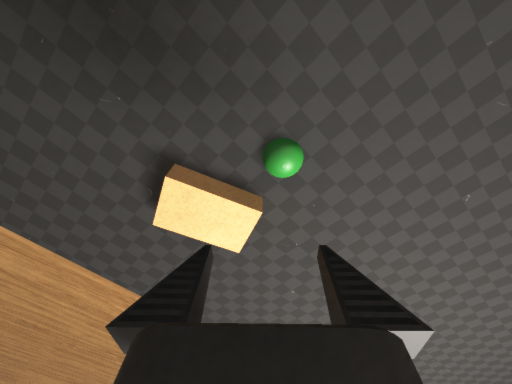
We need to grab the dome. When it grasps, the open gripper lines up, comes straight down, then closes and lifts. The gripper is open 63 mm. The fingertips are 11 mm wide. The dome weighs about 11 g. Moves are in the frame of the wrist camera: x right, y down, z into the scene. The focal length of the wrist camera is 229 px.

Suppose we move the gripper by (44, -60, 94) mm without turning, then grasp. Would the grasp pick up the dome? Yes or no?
No
